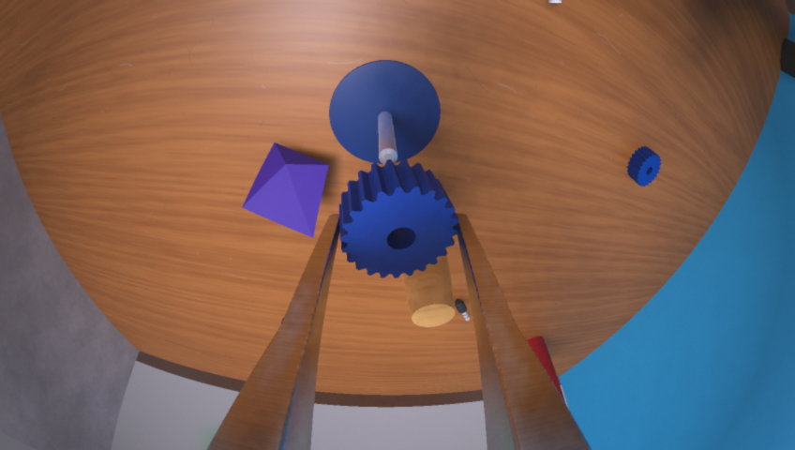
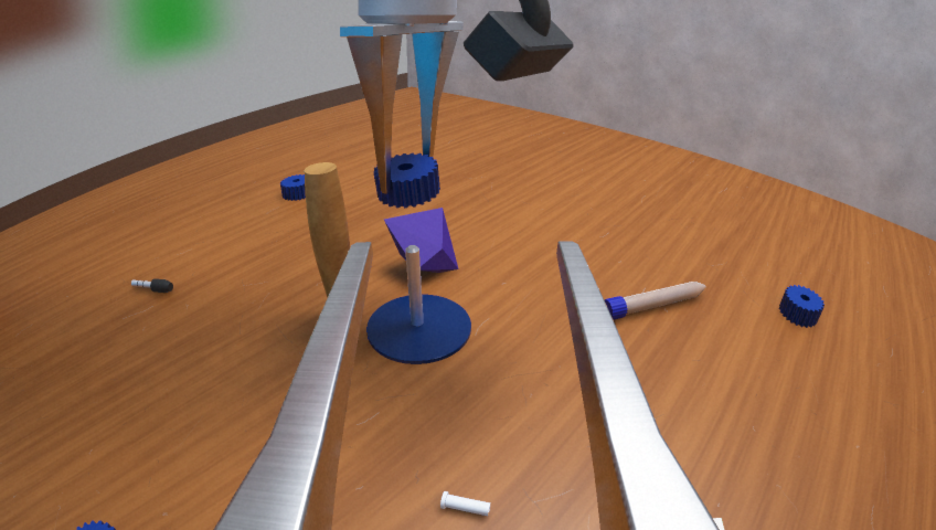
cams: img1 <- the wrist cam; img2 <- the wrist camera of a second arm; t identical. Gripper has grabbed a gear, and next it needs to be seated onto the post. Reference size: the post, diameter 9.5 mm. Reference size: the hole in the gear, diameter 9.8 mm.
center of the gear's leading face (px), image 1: (392, 206)
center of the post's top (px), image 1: (388, 158)
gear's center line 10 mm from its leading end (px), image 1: (397, 223)
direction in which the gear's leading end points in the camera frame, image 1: [-0.17, -0.63, 0.76]
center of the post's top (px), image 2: (412, 247)
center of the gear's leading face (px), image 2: (408, 191)
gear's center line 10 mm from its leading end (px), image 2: (406, 178)
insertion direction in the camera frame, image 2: [0.00, 0.85, 0.53]
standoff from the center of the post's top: 41.1 mm
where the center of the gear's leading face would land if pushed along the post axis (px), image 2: (412, 247)
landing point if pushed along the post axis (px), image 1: (388, 158)
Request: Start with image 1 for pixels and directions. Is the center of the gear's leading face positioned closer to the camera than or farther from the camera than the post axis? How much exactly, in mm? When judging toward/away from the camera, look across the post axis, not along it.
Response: 0.0 mm
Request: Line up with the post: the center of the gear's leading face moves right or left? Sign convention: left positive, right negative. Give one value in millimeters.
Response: 0.1
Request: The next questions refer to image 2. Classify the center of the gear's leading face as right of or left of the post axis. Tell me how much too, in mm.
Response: 0.1 mm left
